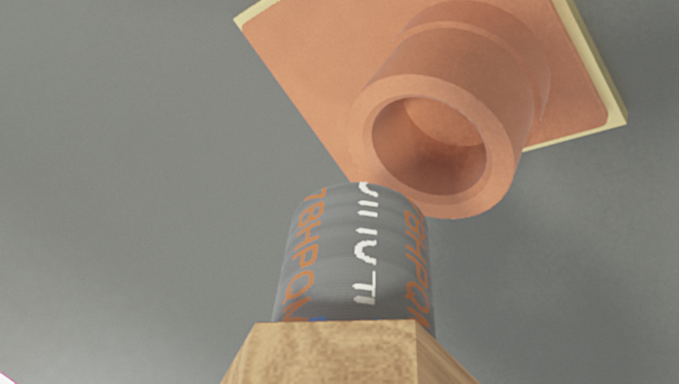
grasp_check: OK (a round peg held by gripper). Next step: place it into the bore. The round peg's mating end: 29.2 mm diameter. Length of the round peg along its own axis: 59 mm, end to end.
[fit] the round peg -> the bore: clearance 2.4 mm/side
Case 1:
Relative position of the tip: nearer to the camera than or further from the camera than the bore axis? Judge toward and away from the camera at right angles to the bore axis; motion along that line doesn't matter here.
Nearer

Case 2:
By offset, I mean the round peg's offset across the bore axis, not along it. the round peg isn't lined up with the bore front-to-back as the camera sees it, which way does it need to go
back, away from the camera

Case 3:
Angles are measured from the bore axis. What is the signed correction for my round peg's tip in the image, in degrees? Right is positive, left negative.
20°

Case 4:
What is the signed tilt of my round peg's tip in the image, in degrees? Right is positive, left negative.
-20°

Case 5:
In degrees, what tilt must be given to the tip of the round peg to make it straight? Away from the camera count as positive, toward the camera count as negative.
-9°
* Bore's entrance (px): (424, 152)
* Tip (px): (359, 234)
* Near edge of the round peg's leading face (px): (381, 185)
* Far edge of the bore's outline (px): (403, 189)
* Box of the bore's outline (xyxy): [368, 100, 484, 199]
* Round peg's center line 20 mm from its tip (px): (354, 313)
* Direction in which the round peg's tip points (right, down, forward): [0.04, -0.60, 0.80]
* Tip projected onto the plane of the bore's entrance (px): (426, 121)
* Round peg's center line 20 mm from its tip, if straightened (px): (315, 307)
